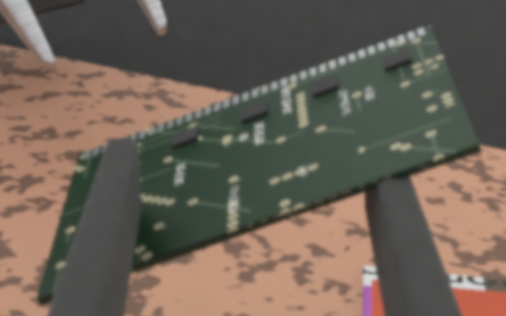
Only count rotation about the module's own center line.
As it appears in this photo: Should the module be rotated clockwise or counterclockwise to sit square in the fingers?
clockwise
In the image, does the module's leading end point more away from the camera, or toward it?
away
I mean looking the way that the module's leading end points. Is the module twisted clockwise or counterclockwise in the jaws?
counterclockwise
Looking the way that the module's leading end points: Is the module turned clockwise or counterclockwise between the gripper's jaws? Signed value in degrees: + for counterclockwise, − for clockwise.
+21
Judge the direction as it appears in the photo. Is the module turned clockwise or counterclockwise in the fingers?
counterclockwise
